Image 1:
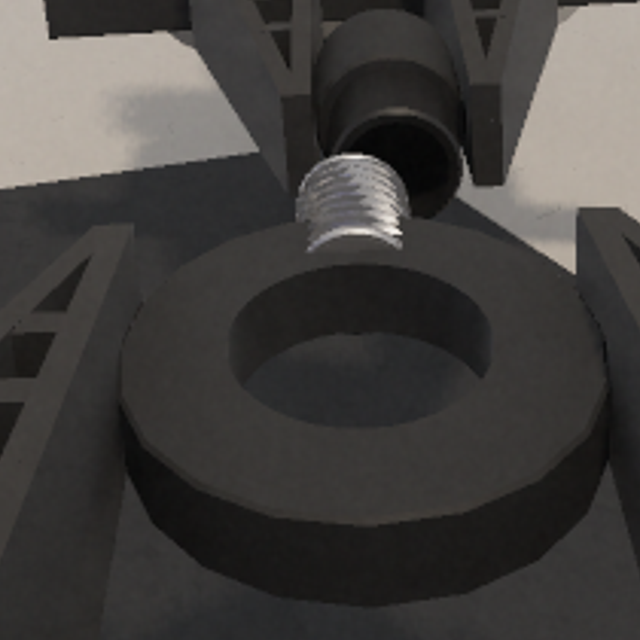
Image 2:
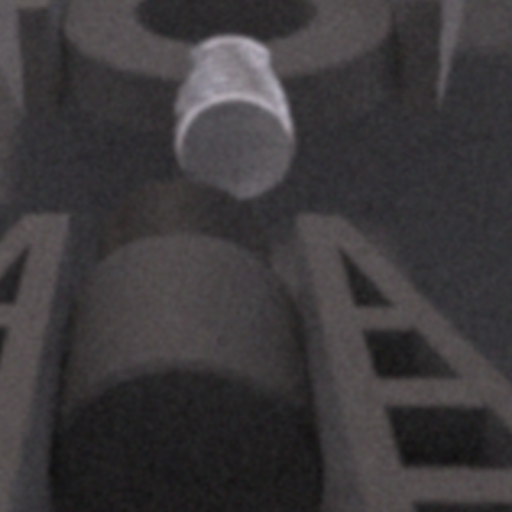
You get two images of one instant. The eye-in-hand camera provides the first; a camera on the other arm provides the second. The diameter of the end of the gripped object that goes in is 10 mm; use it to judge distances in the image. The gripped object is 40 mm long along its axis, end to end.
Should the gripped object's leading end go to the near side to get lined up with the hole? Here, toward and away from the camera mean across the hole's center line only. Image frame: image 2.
no
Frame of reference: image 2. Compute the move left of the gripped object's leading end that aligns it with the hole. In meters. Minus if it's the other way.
+0.0045
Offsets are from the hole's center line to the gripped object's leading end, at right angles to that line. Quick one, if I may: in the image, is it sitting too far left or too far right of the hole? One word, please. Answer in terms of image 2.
right
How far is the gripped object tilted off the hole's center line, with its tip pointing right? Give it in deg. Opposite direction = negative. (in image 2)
0
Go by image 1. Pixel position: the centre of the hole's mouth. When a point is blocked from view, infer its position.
(396, 170)
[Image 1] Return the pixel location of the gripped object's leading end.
(352, 201)
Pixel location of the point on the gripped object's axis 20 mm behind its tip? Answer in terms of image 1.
(359, 340)
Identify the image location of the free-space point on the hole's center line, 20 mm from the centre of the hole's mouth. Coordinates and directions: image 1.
(411, 288)
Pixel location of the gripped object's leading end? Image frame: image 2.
(235, 149)
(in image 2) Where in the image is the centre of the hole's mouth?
(183, 254)
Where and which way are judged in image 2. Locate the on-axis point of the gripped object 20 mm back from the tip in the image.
(226, 53)
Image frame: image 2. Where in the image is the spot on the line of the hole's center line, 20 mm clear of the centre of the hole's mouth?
(182, 133)
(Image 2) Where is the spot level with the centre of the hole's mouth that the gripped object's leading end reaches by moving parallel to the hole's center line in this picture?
(242, 218)
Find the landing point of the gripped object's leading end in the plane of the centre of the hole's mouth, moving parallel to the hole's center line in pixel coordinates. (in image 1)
(349, 144)
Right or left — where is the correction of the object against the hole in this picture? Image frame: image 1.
Right
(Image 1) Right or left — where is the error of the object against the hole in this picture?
Left
